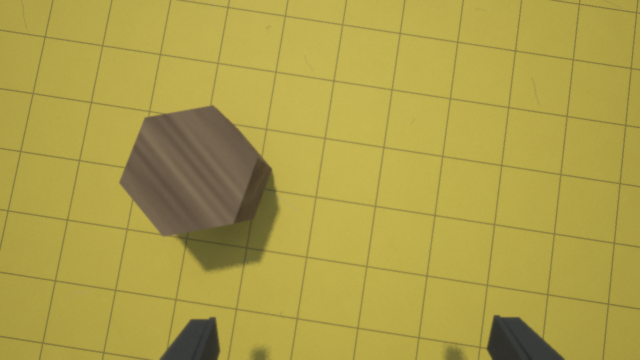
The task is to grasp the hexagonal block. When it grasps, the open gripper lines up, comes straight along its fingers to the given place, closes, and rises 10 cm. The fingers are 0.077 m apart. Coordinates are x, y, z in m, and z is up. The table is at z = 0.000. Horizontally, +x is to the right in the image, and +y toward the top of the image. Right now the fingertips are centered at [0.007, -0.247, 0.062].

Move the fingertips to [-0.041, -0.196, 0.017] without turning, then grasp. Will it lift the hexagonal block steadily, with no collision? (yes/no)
yes

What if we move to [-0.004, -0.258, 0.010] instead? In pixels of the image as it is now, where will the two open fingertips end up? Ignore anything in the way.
[226, 316] and [407, 315]

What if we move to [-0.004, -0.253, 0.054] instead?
[189, 343] and [441, 341]

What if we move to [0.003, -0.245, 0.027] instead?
[233, 294] and [435, 293]

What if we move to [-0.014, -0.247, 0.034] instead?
[180, 306] and [393, 304]

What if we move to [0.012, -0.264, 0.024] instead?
[256, 343] and [456, 342]

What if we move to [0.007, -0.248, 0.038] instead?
[237, 312] and [456, 311]

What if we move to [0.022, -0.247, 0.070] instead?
[268, 344] and [561, 342]
